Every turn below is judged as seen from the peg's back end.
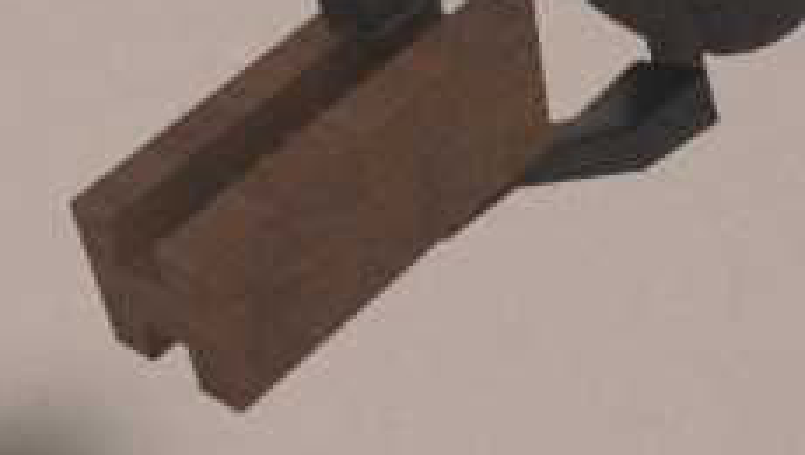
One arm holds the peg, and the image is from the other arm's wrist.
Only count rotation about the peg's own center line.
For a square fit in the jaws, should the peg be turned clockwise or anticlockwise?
clockwise
